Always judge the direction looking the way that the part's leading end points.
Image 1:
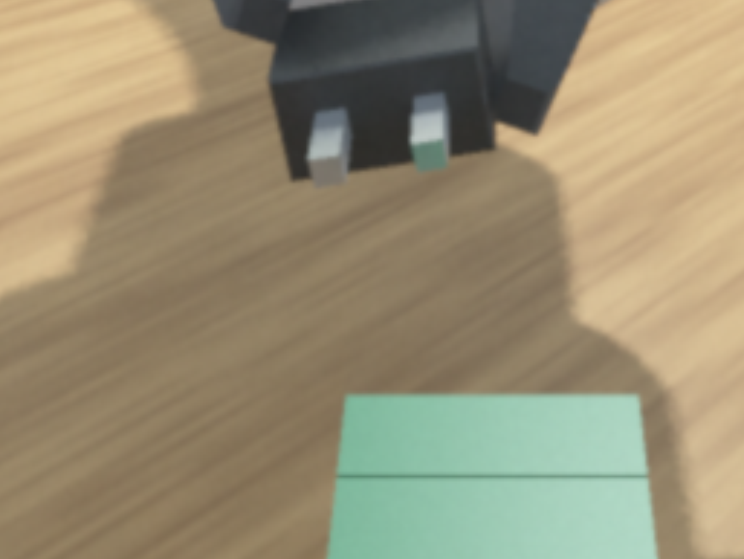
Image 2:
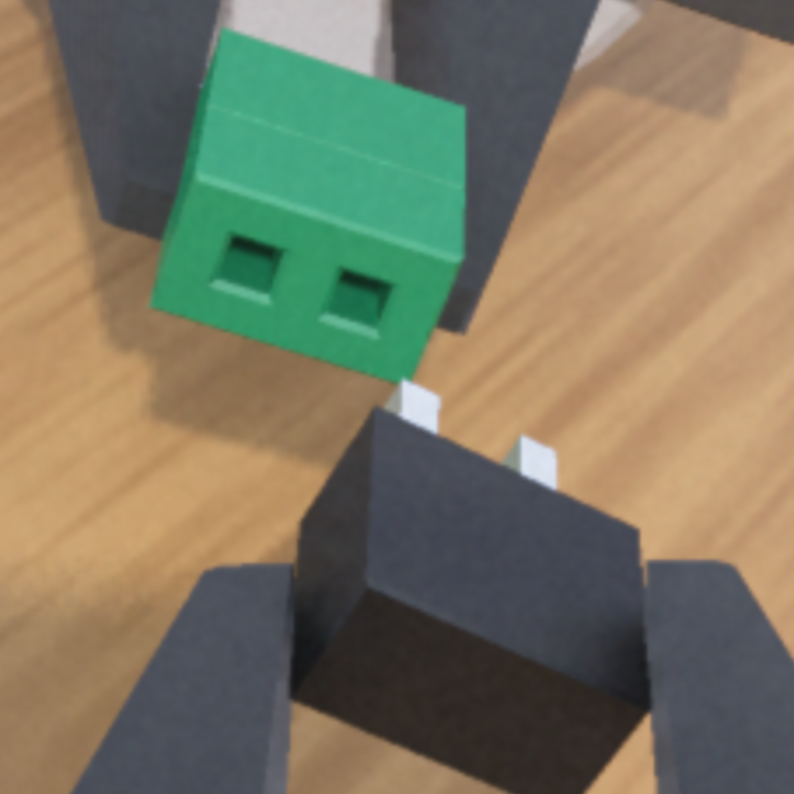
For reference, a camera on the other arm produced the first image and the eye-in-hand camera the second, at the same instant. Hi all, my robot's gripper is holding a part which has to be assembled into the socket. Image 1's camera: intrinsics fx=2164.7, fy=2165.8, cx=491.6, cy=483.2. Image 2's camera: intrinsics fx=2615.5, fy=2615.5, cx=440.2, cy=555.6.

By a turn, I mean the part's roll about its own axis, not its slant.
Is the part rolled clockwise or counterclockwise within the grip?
Clockwise

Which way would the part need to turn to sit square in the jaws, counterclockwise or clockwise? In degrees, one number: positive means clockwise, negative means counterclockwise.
-29.9
